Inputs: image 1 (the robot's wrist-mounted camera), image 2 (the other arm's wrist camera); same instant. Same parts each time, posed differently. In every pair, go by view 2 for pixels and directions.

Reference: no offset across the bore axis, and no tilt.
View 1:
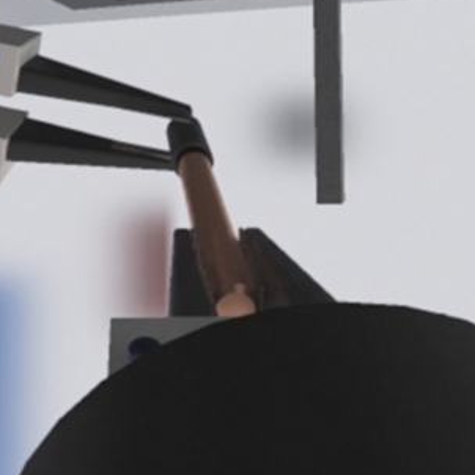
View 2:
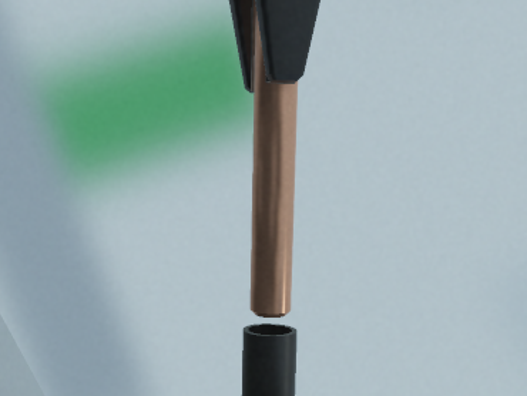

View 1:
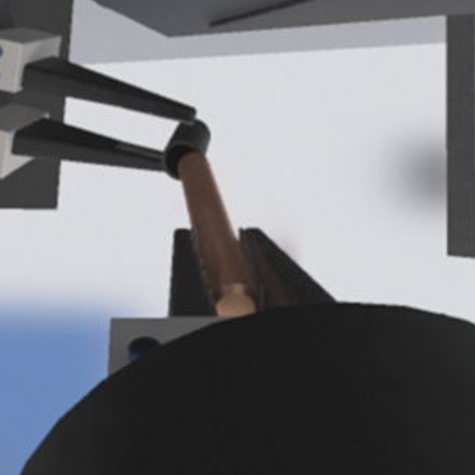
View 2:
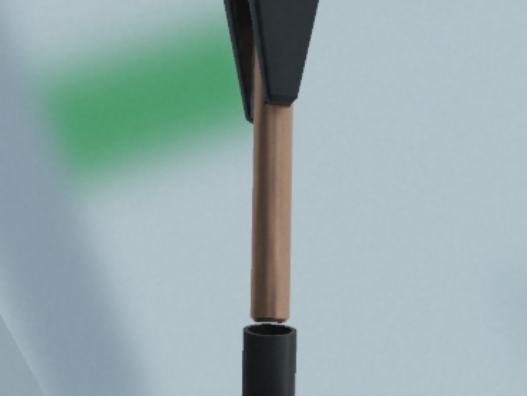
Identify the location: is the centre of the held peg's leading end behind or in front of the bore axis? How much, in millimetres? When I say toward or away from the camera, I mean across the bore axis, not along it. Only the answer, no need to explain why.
4 mm behind
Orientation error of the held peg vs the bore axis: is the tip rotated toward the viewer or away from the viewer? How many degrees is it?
12 degrees toward
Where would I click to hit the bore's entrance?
(269, 329)
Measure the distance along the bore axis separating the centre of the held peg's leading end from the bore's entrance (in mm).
1

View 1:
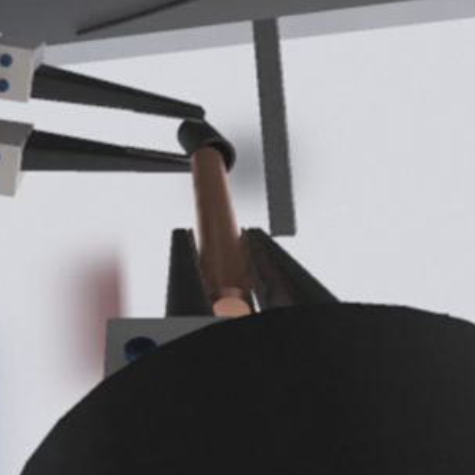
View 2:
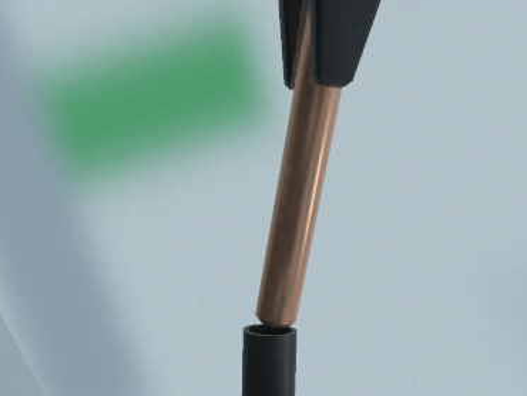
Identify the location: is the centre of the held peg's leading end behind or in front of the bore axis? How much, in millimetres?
3 mm in front
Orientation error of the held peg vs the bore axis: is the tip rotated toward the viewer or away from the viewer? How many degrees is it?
7 degrees away
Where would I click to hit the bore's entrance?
(269, 329)
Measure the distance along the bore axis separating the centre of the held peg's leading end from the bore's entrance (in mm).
3

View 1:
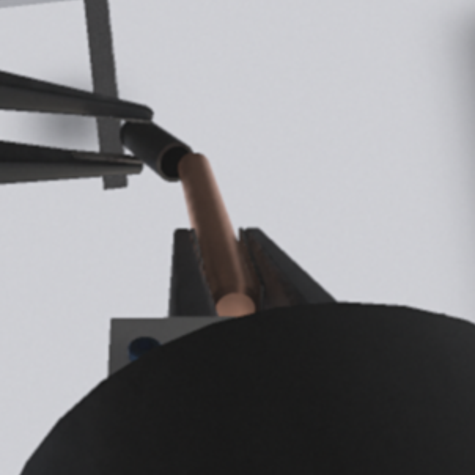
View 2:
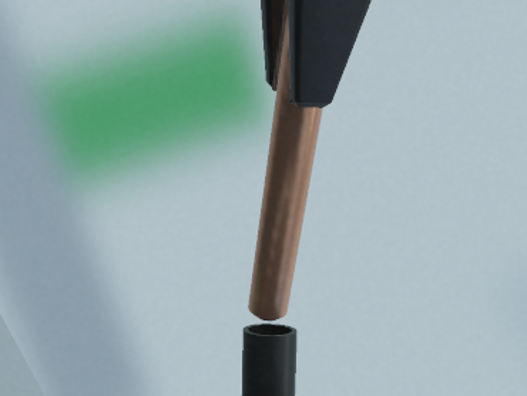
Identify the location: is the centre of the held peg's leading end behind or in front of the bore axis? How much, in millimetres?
5 mm behind
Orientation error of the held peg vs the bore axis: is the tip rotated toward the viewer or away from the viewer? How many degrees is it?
20 degrees away
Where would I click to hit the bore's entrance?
(269, 329)
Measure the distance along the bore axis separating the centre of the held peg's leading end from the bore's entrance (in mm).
3
